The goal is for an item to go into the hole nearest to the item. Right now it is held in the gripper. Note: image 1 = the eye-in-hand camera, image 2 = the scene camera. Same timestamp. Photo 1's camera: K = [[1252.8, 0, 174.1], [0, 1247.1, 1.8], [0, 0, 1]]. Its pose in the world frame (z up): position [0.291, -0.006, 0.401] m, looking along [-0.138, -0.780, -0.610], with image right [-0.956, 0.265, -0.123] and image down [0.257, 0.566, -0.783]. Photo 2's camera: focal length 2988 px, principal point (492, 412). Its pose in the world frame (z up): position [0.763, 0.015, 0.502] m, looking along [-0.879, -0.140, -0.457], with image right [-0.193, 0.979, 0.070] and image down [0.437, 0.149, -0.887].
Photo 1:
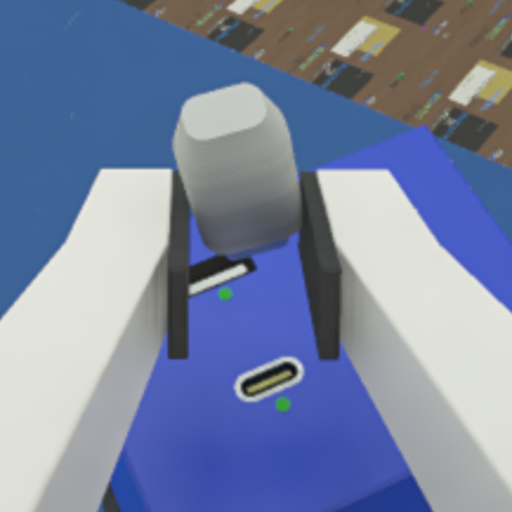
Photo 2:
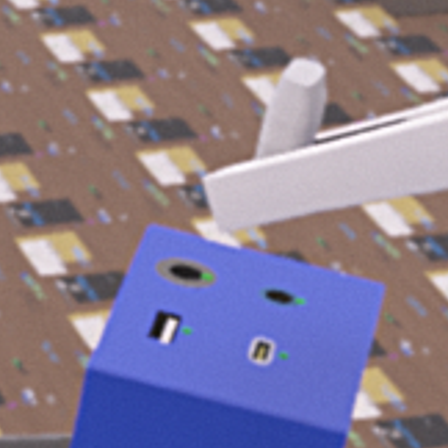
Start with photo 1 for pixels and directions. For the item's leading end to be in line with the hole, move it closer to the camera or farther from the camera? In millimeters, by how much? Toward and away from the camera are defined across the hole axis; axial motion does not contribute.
Closer, 4.1 mm
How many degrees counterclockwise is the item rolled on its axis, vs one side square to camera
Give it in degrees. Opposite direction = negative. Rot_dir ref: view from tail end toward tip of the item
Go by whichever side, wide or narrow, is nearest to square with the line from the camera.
2
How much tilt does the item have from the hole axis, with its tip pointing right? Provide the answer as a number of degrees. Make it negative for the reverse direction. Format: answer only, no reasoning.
7
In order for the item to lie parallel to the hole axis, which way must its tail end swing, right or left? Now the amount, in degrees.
Right, 7°
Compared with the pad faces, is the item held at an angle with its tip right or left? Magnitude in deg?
Right, 9°
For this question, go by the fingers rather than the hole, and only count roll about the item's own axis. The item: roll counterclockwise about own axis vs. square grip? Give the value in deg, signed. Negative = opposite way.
13
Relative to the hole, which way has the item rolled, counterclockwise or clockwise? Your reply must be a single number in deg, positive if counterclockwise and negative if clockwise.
-12
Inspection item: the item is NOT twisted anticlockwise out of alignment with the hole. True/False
True
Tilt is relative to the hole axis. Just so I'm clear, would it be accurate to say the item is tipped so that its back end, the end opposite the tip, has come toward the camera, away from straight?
Yes
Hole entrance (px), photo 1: (269, 379)
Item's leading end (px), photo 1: (257, 246)
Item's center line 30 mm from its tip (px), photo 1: (224, 113)
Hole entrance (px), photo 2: (261, 351)
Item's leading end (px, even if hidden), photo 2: (271, 211)
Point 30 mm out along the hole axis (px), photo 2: (295, 211)
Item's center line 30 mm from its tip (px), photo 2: (303, 73)
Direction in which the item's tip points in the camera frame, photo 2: [-0.24, 0.79, 0.57]
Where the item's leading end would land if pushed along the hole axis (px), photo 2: (239, 344)
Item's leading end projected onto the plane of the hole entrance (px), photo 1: (258, 352)
